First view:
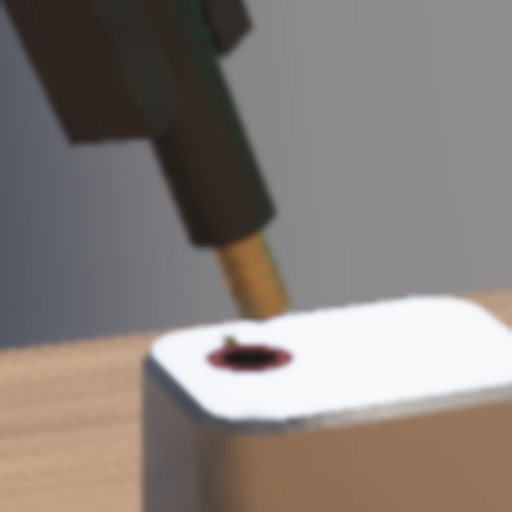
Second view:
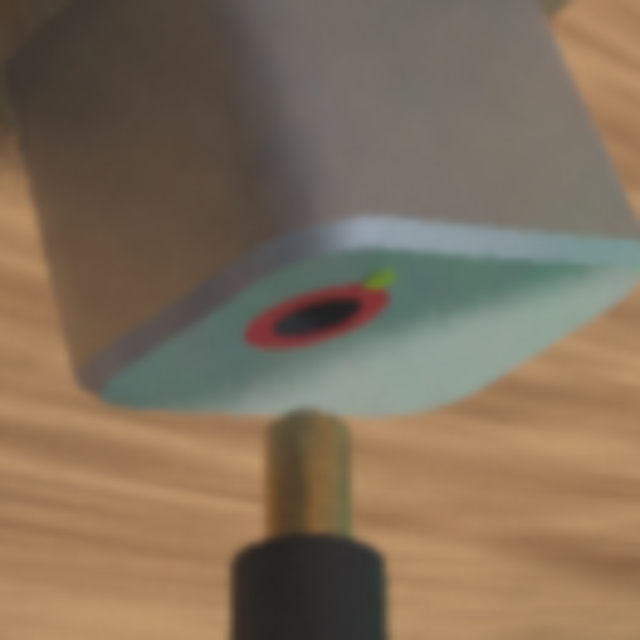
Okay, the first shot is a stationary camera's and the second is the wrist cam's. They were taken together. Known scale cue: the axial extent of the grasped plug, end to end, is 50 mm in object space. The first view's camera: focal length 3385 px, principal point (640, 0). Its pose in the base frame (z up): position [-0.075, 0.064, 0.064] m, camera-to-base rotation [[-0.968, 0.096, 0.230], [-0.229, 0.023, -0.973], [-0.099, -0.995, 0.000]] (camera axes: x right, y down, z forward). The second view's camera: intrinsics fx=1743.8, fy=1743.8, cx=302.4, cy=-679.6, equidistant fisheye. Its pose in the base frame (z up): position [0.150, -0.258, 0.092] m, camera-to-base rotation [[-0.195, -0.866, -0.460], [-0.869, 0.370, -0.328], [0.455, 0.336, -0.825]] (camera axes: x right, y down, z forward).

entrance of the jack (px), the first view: (249, 358)
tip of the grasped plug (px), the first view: (268, 315)
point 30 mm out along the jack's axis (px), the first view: (250, 80)
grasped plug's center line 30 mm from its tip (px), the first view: (168, 62)
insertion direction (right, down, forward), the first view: [-0.03, 0.97, 0.26]
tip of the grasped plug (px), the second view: (307, 422)
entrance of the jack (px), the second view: (317, 317)
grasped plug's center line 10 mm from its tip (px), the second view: (308, 552)
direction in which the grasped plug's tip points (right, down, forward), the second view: [0.00, -0.38, 0.93]
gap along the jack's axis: 6 mm
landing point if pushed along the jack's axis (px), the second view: (281, 343)
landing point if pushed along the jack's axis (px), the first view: (267, 370)
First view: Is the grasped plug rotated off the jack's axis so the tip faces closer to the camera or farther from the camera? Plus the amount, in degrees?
farther, 8 degrees
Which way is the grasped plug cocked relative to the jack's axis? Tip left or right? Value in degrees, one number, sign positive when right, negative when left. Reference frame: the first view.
19
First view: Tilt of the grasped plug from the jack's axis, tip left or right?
right
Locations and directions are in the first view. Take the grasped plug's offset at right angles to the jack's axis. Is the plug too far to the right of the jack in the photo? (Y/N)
Y
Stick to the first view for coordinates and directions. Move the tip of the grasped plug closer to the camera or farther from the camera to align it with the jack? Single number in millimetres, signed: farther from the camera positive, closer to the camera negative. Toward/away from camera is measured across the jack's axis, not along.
4
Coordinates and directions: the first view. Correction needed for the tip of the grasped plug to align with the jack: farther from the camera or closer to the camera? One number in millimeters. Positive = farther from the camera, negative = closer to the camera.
4
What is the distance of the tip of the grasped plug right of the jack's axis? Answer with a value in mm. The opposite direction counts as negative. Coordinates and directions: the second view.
-3
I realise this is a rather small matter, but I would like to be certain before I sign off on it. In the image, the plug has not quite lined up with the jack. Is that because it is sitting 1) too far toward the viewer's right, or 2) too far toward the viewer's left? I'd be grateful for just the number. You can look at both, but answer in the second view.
2
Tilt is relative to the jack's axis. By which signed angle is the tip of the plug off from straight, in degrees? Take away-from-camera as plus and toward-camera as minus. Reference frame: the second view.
+16°
